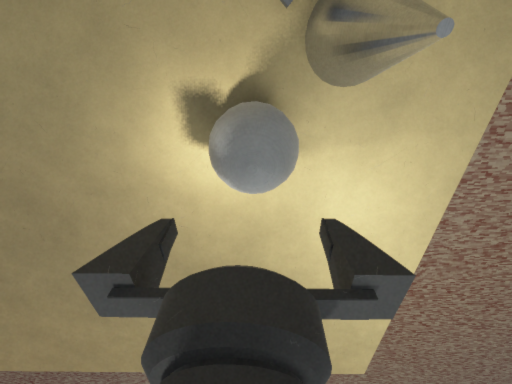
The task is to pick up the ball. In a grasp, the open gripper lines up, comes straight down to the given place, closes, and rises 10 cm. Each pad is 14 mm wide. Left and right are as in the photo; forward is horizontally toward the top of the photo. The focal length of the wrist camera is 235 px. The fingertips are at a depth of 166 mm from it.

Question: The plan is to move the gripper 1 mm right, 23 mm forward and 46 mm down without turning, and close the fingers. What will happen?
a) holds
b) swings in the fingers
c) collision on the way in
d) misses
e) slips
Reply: a

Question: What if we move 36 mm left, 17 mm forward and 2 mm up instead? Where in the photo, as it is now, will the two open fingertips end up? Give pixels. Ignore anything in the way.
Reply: (118, 207) and (269, 207)

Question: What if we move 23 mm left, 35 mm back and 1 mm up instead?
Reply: (155, 259) and (284, 260)

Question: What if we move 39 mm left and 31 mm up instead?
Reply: (96, 258) and (265, 259)

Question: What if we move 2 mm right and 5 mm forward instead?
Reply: (177, 220) and (323, 220)
